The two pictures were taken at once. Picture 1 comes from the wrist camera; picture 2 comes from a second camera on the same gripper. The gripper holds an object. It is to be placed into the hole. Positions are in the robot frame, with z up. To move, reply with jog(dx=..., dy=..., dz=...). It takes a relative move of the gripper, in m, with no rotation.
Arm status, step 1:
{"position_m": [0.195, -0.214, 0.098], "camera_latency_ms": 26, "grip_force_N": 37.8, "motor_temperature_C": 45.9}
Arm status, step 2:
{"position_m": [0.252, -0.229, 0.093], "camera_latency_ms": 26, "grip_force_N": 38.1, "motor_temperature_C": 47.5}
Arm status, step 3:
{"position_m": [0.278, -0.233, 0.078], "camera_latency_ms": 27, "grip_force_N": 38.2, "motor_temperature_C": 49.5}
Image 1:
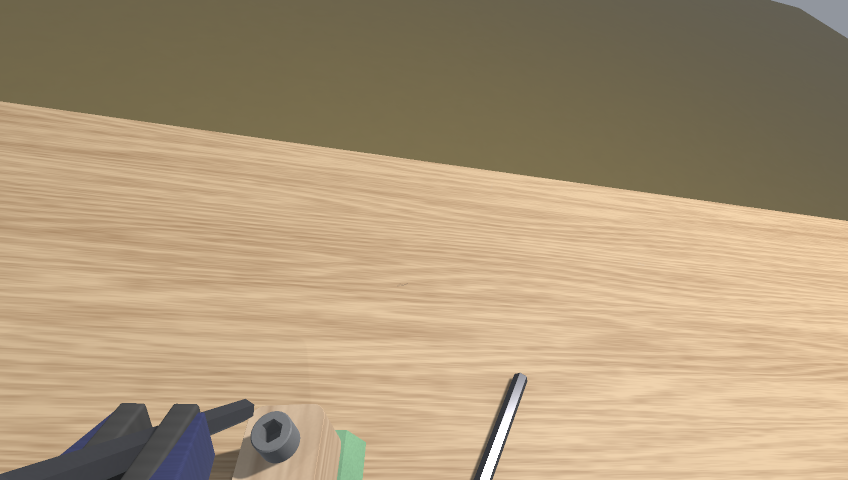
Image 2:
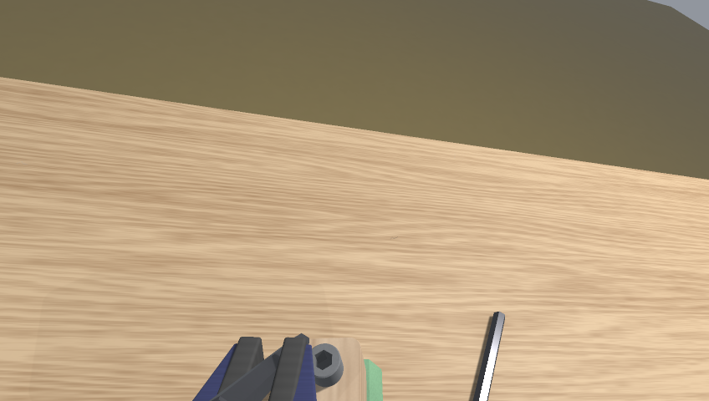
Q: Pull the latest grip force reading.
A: 38.2 N
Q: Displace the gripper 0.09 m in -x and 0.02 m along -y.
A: jog(dx=-0.090, dy=-0.020, dz=0.000)
